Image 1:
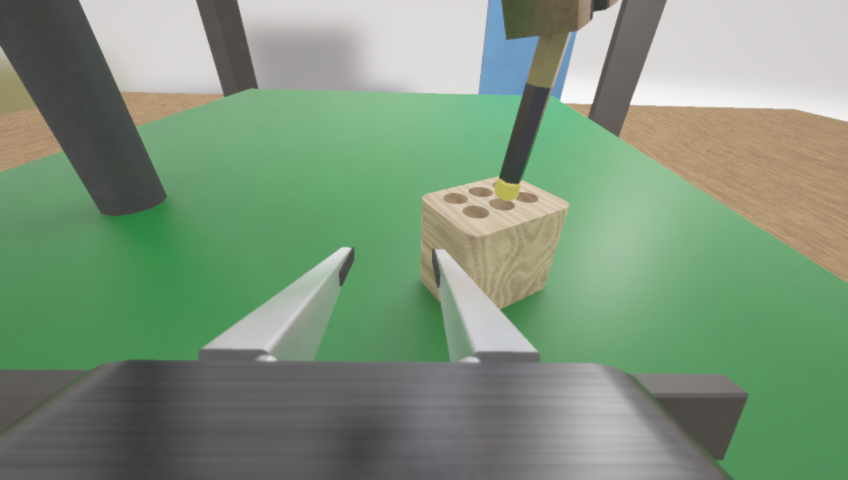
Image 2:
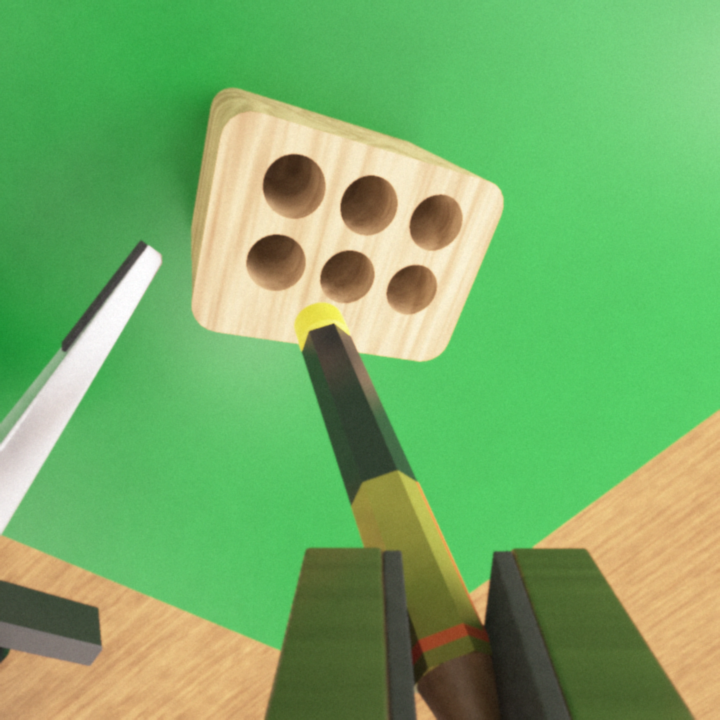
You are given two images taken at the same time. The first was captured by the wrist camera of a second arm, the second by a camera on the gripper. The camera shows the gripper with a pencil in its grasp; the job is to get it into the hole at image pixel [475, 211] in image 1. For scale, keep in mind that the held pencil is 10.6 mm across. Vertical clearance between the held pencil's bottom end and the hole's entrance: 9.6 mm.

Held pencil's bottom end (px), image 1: (505, 196)
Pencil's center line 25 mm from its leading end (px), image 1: (521, 143)
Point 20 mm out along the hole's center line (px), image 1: (480, 172)
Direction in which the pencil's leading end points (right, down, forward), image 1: [-0.11, 0.78, 0.61]
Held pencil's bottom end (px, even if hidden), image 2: (317, 321)
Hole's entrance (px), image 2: (276, 263)
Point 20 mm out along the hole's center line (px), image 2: (290, 300)
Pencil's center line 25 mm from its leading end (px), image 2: (346, 396)
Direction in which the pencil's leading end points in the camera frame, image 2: [-0.27, -0.60, 0.76]
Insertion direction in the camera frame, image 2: [-0.26, -0.50, 0.82]
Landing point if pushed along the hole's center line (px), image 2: (309, 303)
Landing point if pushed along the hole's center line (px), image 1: (501, 214)
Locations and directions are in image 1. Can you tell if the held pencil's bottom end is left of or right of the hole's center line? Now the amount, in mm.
Right, 12 mm
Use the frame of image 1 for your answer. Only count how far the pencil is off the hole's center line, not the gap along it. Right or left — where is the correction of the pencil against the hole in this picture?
Left
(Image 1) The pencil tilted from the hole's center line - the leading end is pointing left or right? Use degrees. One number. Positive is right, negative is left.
-6
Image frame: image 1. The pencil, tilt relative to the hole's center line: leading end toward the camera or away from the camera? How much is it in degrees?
Away, 3°
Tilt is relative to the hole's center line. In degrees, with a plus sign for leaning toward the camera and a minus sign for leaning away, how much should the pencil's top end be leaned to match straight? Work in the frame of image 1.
-3°
